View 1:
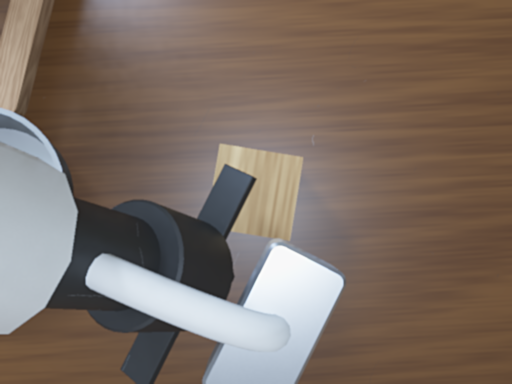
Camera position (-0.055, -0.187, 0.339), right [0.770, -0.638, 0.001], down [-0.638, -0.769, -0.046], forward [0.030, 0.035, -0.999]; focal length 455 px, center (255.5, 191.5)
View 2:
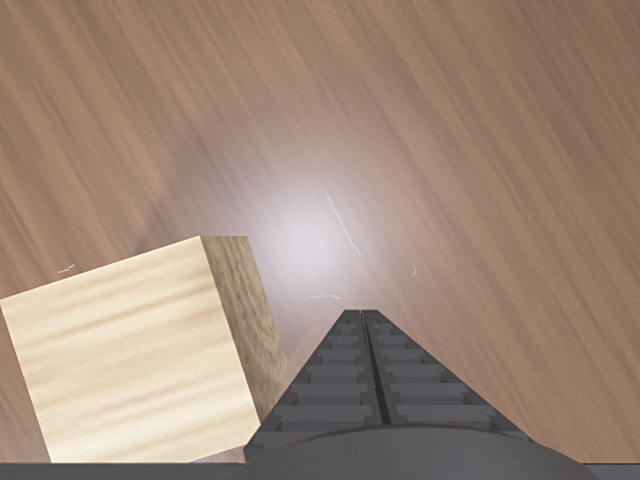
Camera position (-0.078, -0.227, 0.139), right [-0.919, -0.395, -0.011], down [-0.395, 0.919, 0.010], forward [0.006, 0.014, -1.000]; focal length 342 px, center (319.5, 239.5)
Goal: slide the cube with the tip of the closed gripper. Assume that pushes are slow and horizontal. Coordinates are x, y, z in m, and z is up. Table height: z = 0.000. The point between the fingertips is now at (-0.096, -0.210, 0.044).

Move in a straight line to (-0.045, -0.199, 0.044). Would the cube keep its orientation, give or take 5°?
No

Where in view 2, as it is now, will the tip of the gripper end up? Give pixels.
(176, 279)

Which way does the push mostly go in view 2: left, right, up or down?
left

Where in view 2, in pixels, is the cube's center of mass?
(176, 337)

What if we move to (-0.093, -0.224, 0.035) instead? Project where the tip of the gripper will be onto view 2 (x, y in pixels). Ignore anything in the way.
(365, 265)

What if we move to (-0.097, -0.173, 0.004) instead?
(313, 380)

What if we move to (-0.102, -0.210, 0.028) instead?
(371, 312)

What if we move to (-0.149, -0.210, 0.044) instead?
(535, 392)

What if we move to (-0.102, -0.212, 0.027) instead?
(374, 307)
